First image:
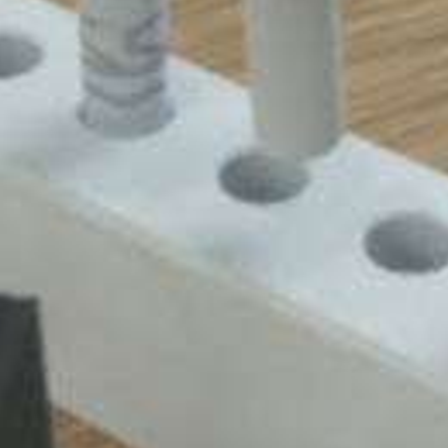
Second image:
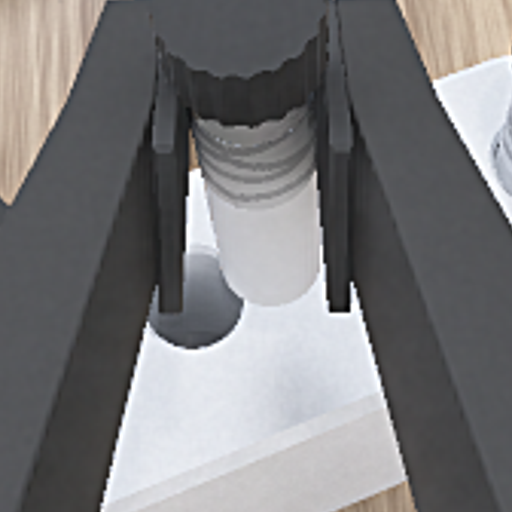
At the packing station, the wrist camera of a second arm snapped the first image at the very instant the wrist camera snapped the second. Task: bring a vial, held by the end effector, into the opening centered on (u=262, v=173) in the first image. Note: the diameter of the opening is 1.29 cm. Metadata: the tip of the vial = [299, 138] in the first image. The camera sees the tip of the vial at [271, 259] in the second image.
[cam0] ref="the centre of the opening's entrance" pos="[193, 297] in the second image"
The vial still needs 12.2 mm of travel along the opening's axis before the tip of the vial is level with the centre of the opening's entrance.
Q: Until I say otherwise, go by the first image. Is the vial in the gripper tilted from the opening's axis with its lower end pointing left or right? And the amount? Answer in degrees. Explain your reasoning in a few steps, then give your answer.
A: Lower end at [299, 138]
20 mm back along its center line: [290, 10]
If it were straight, that would be at [302, 10]
The difference has a component of 12.3 px left
At about 7.78 px/mm, that's 12.3 / 7.78 = 1.6 mm
Its upper end leans asin(1.6 / 20) = 5° that way, so its lower end points right
Final answer: right, 5°

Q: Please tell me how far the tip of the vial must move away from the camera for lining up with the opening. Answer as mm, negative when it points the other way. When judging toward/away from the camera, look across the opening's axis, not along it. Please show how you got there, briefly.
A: The first image: lower end at [299, 138], opening at [262, 173]
The second image: lower end at [271, 259], opening at [193, 297]
Let g be the gap along the axis, d the offset away from the first image's camera, and s the offset to the right in the first image
s ≈ 5.0 mm
In the first image it looks 4.8 mm out along the axis: 0.81 g + 0.59 d - 0.01 s = 4.8
In the second image it looks 9.8 mm across the axis (right is positive): -0.79 d + 0.61 s = 9.8
Solving: g = 12.2 mm, d = -8.5 mm
Final answer: 8.5

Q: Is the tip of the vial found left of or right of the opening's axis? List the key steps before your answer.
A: Lower end at [299, 138], opening at [262, 173]
Gap along the axis ≈ 12.2 mm
Pushed straight in, it lands at [297, 210]
Its miss has a component of 35.9 px right
Scale that way ≈ 7.18 px/mm
Offset = 35.9 / 7.18 = 5.0 mm
Final answer: right
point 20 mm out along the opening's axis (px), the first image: [264, 54]
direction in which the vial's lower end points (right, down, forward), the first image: [0.04, 0.81, 0.58]
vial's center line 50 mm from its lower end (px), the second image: [246, 70]
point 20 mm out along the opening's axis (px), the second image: [186, 230]
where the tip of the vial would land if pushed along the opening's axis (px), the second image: [271, 298]

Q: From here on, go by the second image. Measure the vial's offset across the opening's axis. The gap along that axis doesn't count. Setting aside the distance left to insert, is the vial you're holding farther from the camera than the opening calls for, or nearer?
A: Nearer

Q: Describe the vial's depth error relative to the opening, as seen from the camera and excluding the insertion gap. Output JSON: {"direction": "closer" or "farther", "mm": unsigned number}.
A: {"direction": "closer", "mm": 0.6}
